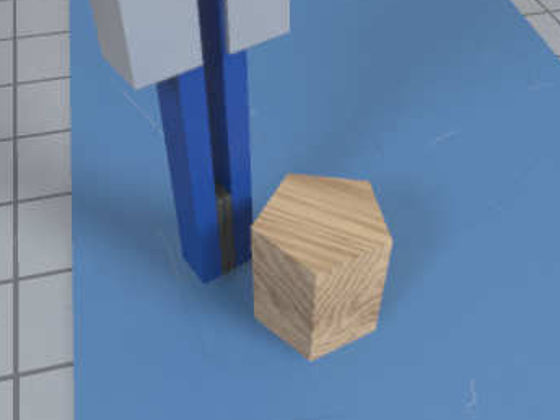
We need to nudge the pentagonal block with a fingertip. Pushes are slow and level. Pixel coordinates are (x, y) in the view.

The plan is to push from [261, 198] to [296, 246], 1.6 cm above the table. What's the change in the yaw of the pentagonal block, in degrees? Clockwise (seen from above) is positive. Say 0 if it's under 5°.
0
